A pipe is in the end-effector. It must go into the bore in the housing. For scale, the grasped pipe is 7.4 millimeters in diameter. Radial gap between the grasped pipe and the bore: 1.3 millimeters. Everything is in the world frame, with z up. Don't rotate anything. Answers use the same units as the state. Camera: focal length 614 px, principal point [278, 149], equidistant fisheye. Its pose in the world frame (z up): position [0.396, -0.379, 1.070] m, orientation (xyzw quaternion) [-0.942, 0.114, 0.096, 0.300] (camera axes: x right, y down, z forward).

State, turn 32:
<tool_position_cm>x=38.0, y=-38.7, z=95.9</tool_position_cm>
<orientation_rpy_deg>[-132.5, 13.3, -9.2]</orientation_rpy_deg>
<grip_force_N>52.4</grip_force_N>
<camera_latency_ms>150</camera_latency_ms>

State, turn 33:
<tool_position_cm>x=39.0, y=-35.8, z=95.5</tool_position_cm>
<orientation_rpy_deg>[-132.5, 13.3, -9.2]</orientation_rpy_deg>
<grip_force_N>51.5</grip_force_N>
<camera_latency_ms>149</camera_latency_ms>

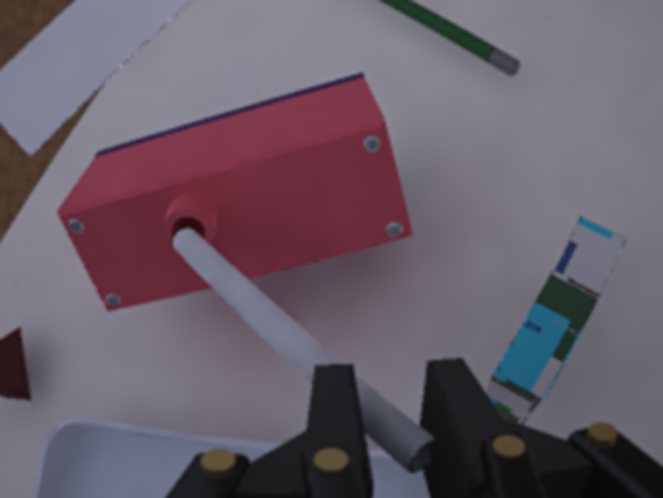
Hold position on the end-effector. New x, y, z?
x=39.0, y=-35.8, z=95.5

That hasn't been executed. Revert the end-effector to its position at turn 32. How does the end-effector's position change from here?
x=-1.0, y=-2.9, z=0.4

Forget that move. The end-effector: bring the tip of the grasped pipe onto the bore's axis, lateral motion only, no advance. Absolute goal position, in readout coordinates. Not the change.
x=39.0, y=-35.8, z=95.5
